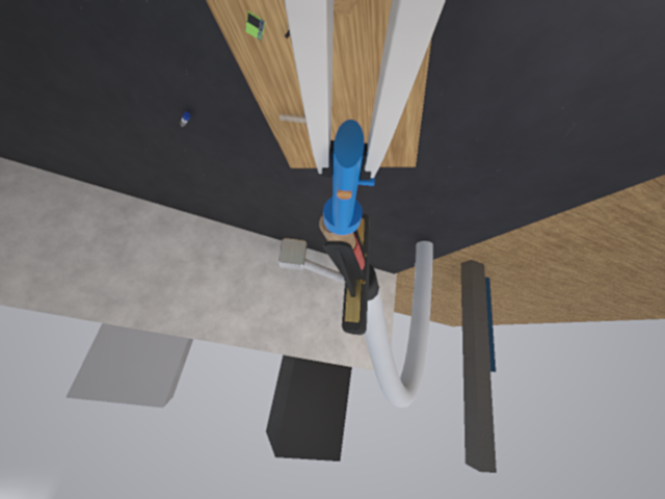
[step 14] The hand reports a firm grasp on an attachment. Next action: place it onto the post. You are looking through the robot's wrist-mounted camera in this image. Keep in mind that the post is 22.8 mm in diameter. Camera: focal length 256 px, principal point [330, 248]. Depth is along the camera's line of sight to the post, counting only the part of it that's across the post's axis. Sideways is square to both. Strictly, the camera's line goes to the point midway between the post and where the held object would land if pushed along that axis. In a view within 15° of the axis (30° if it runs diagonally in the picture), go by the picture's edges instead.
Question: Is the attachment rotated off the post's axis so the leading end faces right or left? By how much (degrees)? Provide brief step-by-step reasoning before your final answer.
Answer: Leading end at [342, 218]
50 mm back along its center line: [346, 172]
If it were straight, that would be at [326, 178]
The difference has a component of 20.9 px right
At about 1.8 px/mm, that's 20.9 / 1.8 = 11.6 mm
Its rear end leans asin(11.6 / 50) = 13° that way, so its leading end points left
Answer: 13° left
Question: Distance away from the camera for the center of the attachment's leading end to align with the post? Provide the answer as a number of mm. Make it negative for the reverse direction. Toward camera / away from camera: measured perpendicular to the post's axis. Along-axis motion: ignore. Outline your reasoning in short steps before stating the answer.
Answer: Leading end at [342, 218], post at [333, 221]
Gap along the axis ≈ 4.3 mm
Pushed straight on, it lands at [343, 221]
Its miss has a component of 4.0 px towards the camera
Scale that way ≈ 1.16 px/mm
Offset = 4.0 / 1.16 = 3.4 mm
Answer: 3.4
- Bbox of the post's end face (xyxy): [321, 210, 345, 232]
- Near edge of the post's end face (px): [337, 231]
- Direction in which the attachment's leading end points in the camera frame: [-0.01, 0.40, 0.91]
